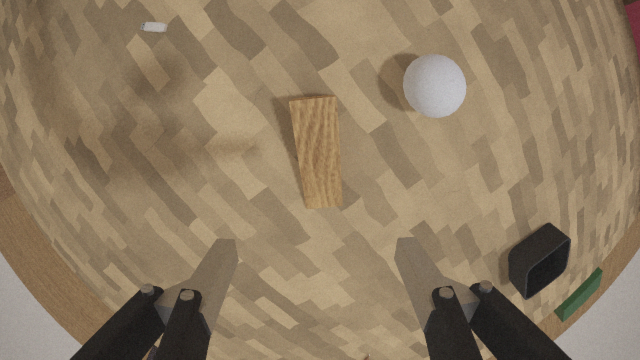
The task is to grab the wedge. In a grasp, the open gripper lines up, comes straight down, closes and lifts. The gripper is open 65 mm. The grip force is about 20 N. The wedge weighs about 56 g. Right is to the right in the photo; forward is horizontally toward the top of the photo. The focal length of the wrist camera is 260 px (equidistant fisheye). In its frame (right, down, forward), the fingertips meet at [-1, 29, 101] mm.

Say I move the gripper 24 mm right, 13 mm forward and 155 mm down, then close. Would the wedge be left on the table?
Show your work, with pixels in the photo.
Open fingertips: [306, 138] and [375, 139]
Their height above the table: 12 mm
Way in: a finger hits the wedge at [297, 136].
Answer: Yes.

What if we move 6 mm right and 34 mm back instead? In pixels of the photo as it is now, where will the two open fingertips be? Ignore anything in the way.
[261, 307] and [395, 303]

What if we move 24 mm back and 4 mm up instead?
[244, 298] and [389, 297]

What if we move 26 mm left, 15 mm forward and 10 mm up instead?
[163, 227] and [336, 232]

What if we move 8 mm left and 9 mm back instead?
[222, 266] and [373, 267]
